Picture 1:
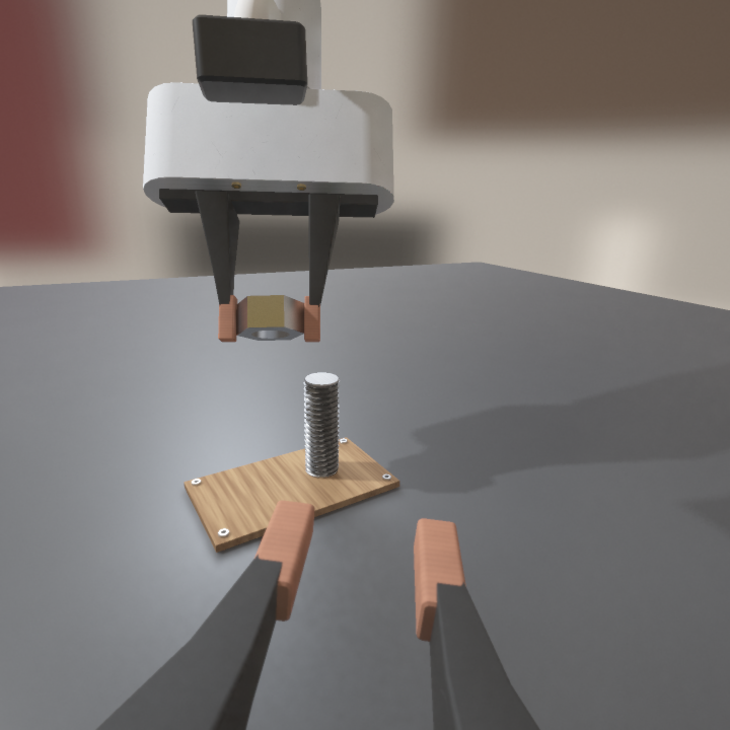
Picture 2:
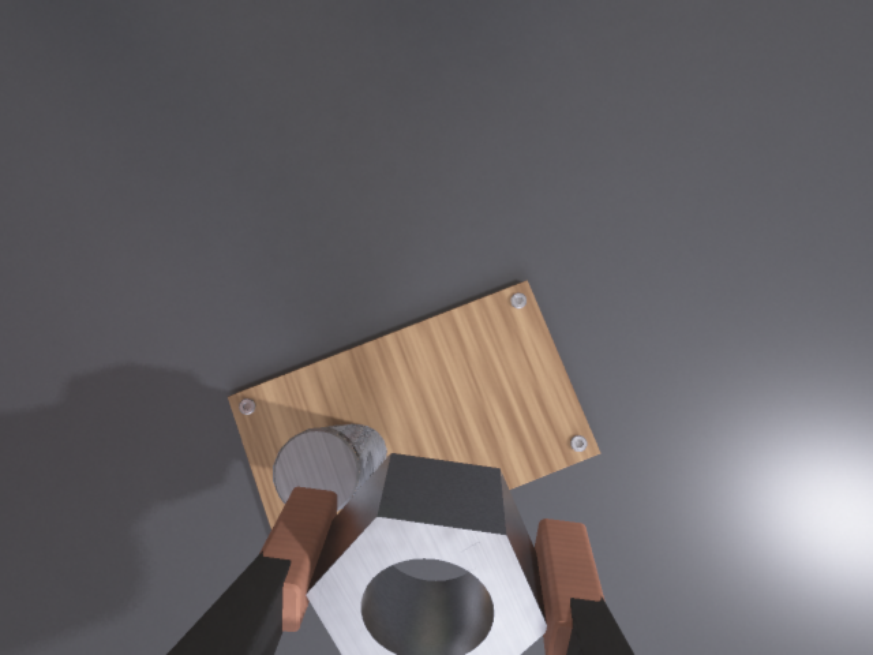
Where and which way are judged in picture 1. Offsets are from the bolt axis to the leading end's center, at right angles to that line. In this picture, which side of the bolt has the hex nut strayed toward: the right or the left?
It has strayed toward the left.

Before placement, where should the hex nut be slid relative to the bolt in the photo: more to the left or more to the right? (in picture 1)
It should be slid more to the right.

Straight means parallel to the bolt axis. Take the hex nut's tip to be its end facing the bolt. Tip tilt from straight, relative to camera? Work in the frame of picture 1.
28° toward the camera.

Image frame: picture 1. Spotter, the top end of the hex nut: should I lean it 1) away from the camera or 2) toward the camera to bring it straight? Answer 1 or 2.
2

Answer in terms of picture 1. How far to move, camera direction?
7.0 mm toward the camera.

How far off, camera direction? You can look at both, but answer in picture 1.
7.0 mm too far from the camera.
